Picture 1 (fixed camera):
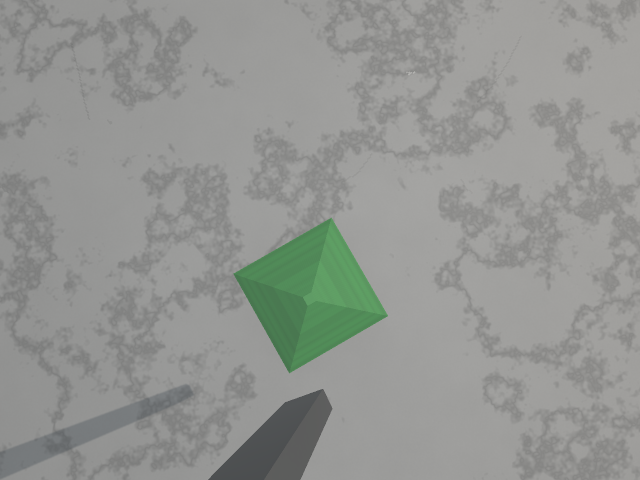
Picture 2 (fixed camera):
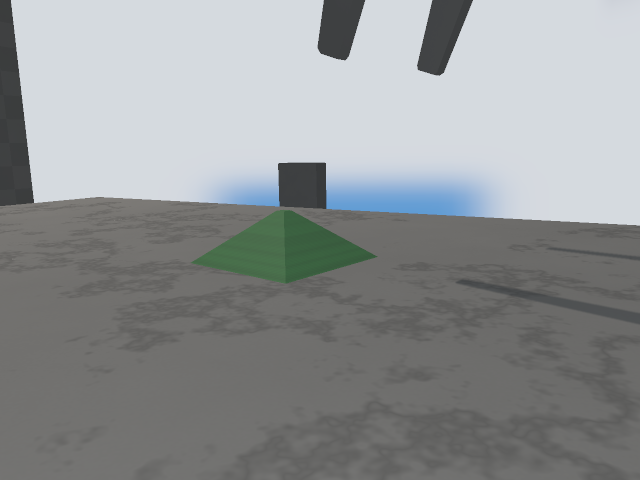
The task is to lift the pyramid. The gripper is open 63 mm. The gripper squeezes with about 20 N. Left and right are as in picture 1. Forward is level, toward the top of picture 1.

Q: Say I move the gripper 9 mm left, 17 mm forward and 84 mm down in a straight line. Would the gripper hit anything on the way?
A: Yes.
